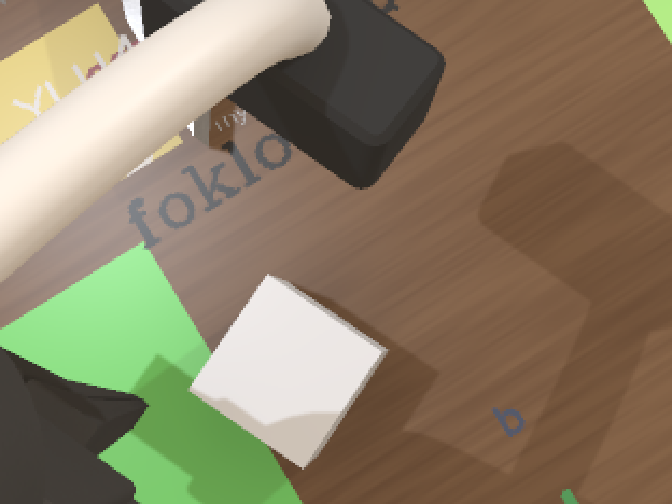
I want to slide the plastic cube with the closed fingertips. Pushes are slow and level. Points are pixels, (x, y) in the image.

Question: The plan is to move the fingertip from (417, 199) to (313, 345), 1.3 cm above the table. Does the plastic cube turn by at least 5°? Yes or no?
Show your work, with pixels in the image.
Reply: In the image, it goes mostly down.
The center of mass is at (293, 369).
The push's line passes through the center of mass.
Pushing down, through the center of mass, slides it with almost no turn.
Answer: No
